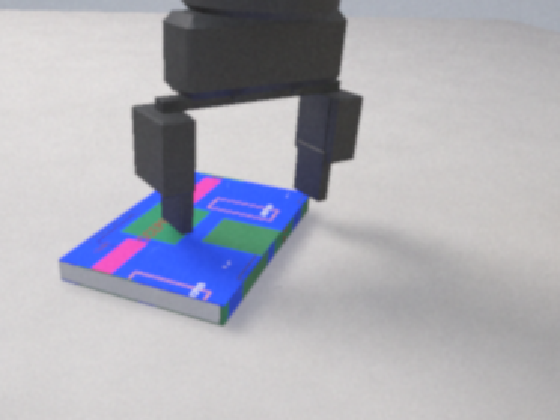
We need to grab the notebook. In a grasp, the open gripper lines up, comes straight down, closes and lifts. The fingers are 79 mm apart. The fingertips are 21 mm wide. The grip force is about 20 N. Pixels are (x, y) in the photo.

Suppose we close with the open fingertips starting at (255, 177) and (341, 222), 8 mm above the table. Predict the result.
It slips out as the fingers close.
